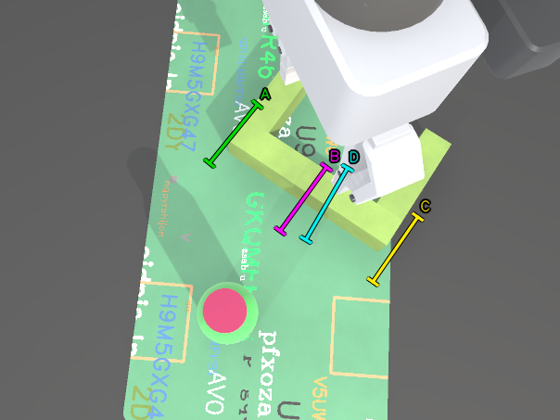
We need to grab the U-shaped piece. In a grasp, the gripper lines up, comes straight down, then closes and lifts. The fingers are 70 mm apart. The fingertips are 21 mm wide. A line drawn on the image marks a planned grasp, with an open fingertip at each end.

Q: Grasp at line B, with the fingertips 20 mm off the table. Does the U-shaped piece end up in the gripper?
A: Yes.
